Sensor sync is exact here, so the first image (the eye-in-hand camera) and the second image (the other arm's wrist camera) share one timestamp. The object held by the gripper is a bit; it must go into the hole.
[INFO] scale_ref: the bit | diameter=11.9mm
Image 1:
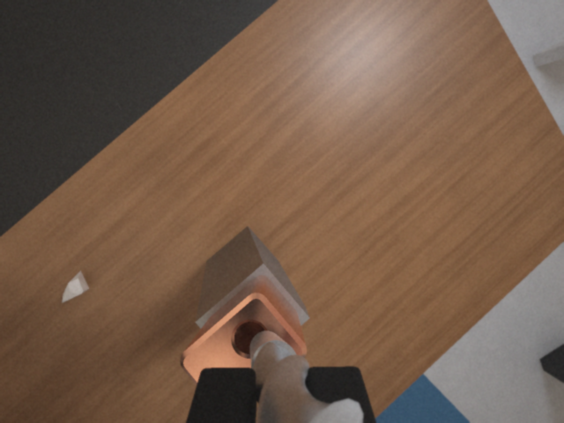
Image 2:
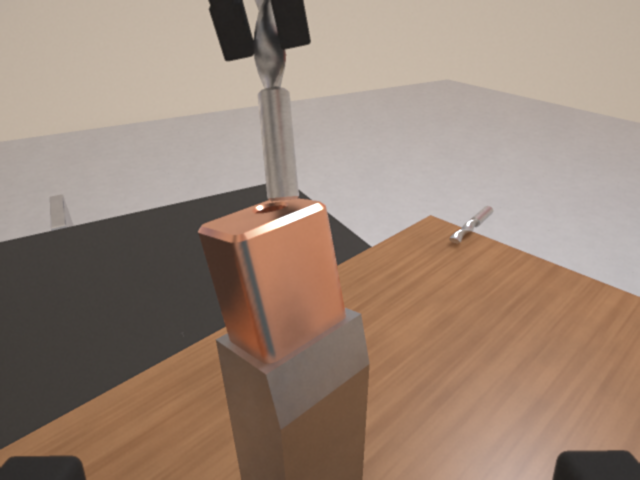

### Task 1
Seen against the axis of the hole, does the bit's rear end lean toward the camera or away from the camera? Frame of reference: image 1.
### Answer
Toward
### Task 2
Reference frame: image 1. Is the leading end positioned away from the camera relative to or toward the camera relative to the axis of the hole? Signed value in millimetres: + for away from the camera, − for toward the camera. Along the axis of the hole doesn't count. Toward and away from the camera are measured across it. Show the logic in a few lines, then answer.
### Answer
Image 1: leading end at (265, 347), hole at (250, 339)
Image 2: leading end at (283, 200), hole at (270, 207)
Let g be the gap along the axis, d the offset away from image 1's camera, and s the offset to the right in image 1
s ≈ 6.3 mm
In image 1 it looks 1.7 mm out along the axis: 0.33 g + 0.94 d - 0.07 s = 1.7
In image 2 it looks 1.5 mm out along the axis: 0.97 g - 0.23 d - 0.08 s = 1.5
Solving: g = 2.4 mm, d = 1.4 mm
So: +1.4
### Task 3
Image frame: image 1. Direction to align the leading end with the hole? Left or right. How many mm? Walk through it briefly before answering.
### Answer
Leading end at (265, 347), hole at (250, 339)
Gap along the axis ≈ 2.4 mm
Pushed straight in, it lands at (266, 345)
Its miss has a component of 16.8 px right
Scale that way ≈ 2.68 px/mm
Offset = 16.8 / 2.68 = 6.3 mm
So: Left, 6.3 mm
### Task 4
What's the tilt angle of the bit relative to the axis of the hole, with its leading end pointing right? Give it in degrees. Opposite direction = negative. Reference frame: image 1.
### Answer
-3
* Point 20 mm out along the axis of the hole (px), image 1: (244, 361)
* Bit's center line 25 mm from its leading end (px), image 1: (271, 357)
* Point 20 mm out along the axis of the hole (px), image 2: (258, 155)
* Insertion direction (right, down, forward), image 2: [0.18, 0.93, 0.33]
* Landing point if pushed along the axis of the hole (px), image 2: (284, 206)
